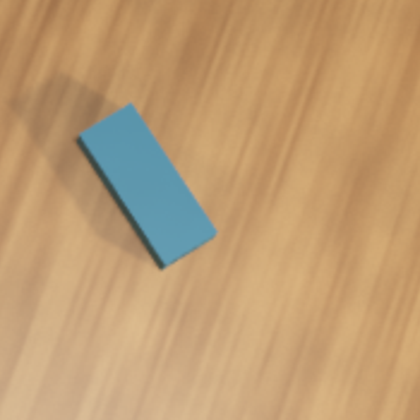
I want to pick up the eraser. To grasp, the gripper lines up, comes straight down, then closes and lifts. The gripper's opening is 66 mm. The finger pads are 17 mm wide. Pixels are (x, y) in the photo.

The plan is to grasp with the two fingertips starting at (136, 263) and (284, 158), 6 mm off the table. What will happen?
It's held firmly, and lifts cleanly.
